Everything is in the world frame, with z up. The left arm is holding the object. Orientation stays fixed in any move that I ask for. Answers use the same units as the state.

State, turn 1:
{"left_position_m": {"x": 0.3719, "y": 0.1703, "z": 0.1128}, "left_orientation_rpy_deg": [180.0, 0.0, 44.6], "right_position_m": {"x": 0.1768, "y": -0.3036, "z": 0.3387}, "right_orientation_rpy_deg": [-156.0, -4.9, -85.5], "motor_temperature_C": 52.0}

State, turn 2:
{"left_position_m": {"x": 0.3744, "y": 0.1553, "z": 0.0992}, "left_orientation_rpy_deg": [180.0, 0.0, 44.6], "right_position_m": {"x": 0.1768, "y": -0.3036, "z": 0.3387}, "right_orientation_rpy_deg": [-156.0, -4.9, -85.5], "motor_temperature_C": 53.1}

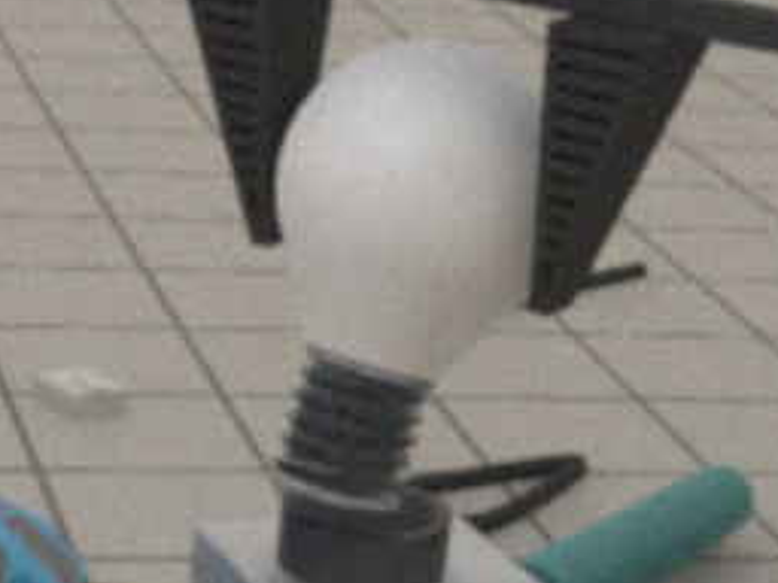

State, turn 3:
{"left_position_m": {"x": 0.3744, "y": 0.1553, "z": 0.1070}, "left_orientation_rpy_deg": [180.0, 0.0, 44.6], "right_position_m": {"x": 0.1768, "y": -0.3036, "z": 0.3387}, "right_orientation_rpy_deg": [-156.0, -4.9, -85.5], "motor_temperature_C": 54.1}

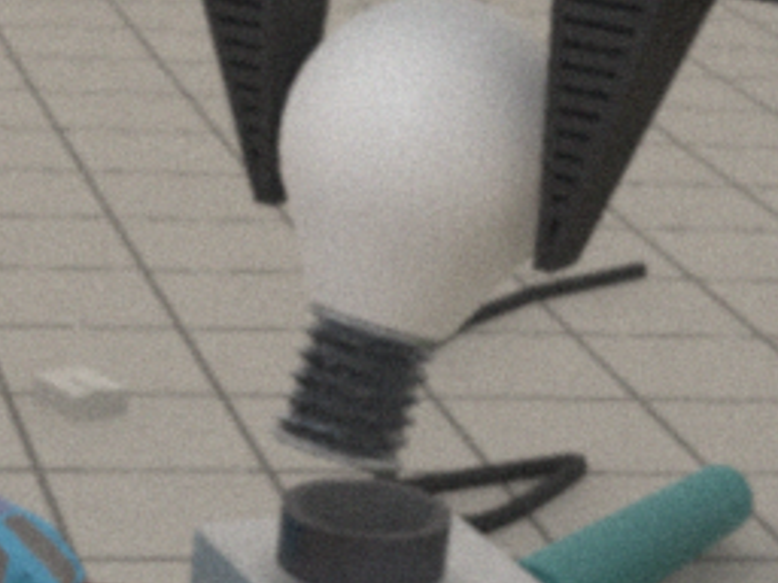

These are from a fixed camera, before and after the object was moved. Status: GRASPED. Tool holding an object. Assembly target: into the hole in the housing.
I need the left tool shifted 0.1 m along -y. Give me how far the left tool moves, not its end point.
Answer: {"x": 0.0000, "y": -0.1000, "z": 0.0000}
